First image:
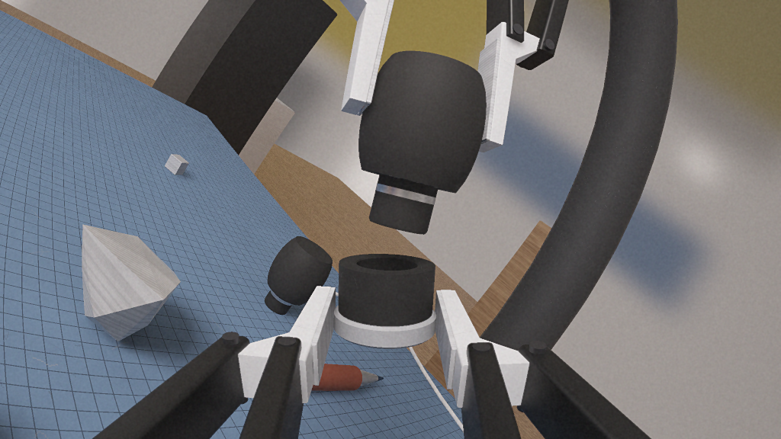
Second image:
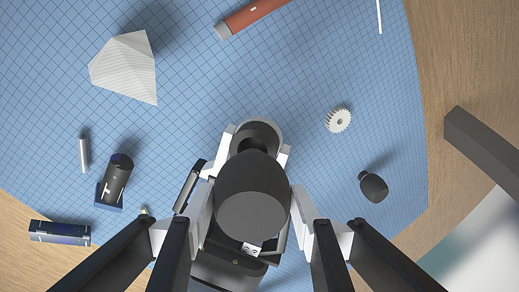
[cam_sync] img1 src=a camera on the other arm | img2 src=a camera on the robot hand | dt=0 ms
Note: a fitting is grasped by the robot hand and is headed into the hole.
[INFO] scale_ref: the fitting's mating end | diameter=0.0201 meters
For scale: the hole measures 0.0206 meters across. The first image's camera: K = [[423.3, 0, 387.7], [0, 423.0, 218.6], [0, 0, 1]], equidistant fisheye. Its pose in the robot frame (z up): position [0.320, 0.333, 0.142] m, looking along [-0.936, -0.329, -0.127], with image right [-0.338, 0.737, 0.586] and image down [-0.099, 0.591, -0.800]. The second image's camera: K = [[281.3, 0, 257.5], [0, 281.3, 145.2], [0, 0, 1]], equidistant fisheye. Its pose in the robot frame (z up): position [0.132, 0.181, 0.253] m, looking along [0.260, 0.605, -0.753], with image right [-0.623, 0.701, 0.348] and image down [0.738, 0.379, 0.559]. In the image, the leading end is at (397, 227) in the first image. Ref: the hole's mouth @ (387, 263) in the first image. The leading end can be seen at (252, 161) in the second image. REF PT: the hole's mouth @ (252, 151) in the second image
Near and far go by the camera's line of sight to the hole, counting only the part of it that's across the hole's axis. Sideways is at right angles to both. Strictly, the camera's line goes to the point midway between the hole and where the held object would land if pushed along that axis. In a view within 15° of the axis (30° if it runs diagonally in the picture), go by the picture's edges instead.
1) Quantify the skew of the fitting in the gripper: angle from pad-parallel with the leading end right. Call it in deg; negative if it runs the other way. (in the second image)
0
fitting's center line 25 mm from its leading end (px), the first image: (415, 154)
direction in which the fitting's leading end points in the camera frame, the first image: [-0.24, 0.97, 0.07]
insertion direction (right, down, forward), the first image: [-0.04, 0.99, 0.11]
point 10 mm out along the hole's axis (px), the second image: (248, 158)
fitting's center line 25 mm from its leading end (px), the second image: (252, 183)
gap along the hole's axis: 12.4 mm
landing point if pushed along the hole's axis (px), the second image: (256, 153)
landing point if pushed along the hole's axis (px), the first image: (395, 263)
